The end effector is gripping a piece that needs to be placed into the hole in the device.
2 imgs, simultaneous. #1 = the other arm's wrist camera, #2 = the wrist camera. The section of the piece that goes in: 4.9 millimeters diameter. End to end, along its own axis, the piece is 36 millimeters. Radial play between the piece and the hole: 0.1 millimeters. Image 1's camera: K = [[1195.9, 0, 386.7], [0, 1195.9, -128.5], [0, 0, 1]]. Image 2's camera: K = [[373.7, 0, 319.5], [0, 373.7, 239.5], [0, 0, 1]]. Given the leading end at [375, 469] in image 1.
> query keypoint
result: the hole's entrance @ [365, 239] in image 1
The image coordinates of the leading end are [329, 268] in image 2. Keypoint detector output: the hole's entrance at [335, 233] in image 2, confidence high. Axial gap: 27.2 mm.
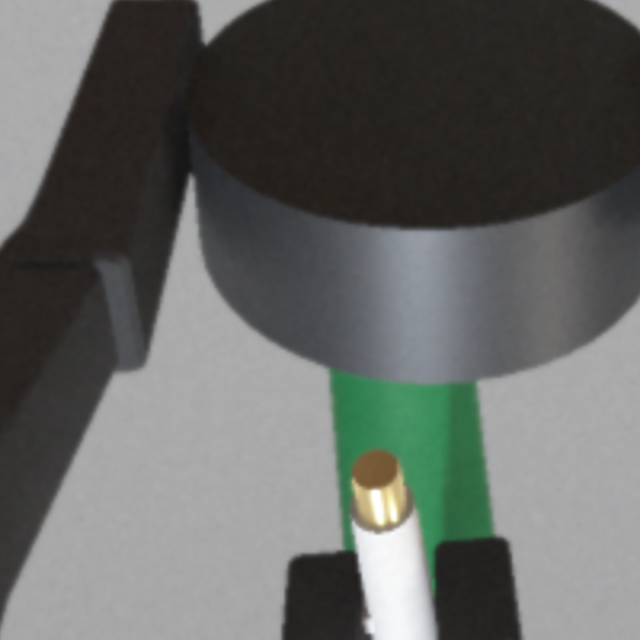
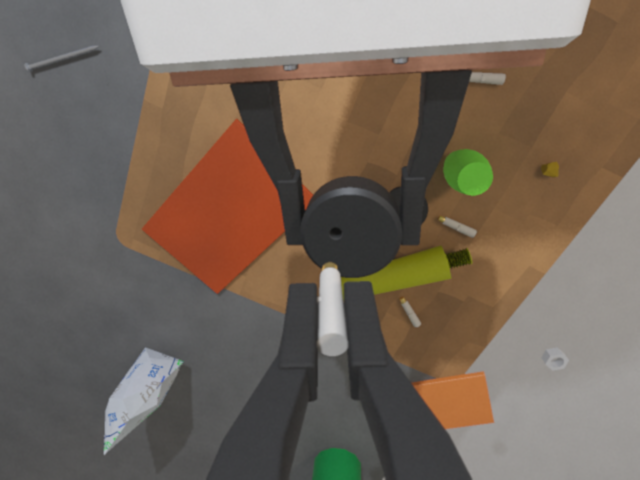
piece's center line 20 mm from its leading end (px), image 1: [401, 608]
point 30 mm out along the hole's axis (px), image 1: [375, 484]
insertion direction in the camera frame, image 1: [-0.02, -0.93, -0.38]
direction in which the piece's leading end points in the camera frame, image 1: [-0.13, -0.91, -0.38]
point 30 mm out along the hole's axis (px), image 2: [328, 274]
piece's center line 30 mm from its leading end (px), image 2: [332, 329]
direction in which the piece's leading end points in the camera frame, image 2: [0.00, -0.47, 0.88]
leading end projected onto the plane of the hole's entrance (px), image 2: [336, 232]
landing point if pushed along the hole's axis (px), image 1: [367, 244]
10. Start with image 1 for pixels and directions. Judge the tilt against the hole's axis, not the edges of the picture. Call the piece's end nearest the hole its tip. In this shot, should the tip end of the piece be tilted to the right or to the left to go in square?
It should be tilted to the right.
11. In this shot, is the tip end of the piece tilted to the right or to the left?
It's tilted to the left.
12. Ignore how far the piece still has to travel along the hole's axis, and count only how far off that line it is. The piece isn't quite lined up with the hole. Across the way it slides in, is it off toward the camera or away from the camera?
toward
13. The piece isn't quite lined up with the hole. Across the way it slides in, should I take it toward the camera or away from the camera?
away
